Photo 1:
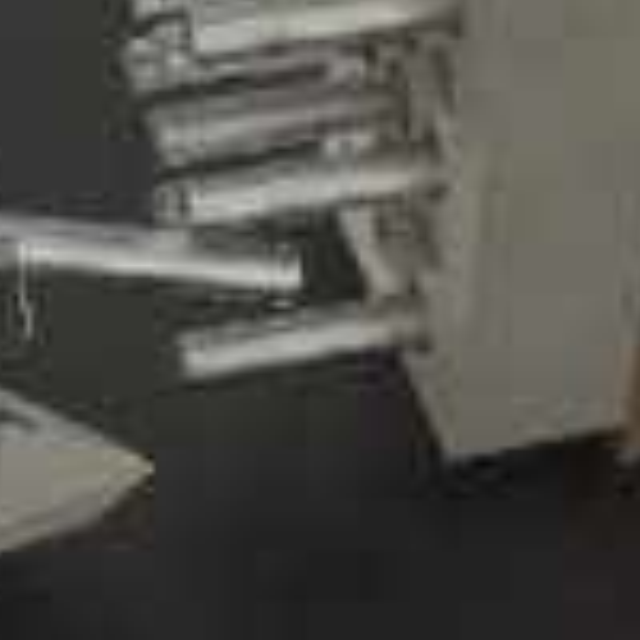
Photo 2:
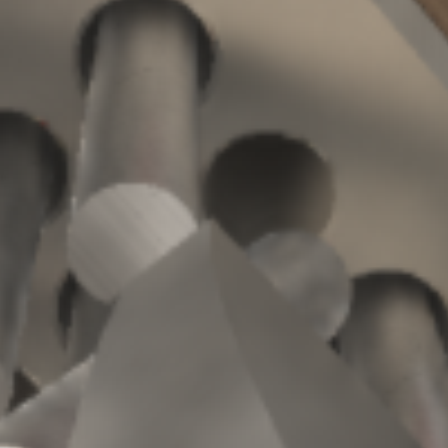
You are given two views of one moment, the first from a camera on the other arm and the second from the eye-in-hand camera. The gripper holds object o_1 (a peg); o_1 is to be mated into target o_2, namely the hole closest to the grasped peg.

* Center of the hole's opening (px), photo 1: x=424, y=243
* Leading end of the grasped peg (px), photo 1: x=287, y=274
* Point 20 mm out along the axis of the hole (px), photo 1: x=278, y=271
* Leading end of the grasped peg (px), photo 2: x=292, y=289
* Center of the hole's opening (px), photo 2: x=268, y=199
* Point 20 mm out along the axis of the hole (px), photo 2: x=282, y=323
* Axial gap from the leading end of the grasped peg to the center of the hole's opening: 19.4 mm
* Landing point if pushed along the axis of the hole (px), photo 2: x=278, y=173
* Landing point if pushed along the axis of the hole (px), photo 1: x=429, y=247
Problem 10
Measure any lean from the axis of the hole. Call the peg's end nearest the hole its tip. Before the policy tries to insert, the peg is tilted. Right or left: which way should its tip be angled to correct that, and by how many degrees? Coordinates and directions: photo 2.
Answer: Left, 12 degrees
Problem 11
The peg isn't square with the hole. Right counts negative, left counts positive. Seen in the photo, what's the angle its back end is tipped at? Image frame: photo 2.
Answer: 12°
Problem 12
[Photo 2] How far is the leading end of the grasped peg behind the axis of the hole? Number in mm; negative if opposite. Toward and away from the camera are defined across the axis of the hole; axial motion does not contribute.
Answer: -1.9
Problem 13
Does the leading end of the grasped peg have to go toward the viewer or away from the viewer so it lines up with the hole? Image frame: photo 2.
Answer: Away
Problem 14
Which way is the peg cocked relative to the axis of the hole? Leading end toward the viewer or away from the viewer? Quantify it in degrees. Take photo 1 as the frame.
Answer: 15° away
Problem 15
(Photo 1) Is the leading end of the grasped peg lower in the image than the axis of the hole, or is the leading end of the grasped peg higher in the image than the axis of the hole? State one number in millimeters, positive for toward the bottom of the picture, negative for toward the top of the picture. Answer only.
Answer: 0.6
